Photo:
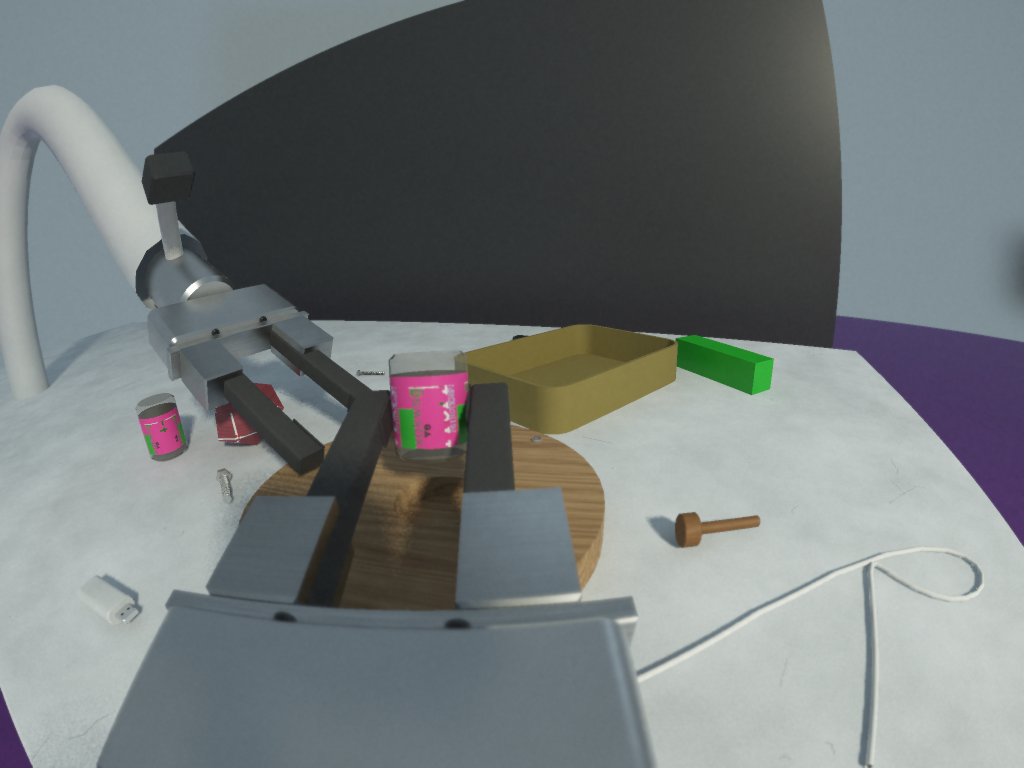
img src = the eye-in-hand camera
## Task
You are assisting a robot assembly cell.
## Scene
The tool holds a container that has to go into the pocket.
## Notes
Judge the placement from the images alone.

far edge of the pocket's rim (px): [436, 477]
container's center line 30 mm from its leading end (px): [428, 374]
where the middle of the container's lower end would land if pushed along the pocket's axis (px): [439, 497]
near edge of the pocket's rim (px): [443, 526]
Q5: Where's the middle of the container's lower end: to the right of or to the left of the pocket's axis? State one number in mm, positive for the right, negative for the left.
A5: +0.1
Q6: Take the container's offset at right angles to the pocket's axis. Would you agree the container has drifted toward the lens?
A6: No
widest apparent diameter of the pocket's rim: 92 px
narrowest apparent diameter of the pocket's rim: 49 px
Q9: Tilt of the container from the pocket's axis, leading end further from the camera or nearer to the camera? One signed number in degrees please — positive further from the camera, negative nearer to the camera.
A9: -13
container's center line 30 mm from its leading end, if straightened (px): [424, 378]
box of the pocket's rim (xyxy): [393, 476, 485, 526]
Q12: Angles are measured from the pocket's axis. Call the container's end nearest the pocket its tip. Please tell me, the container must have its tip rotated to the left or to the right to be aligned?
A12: To the right.
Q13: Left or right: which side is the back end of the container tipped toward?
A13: Right
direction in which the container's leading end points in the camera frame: [0.04, 0.99, 0.11]
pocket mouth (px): [439, 499]
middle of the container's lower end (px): [433, 454]
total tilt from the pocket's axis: 13°
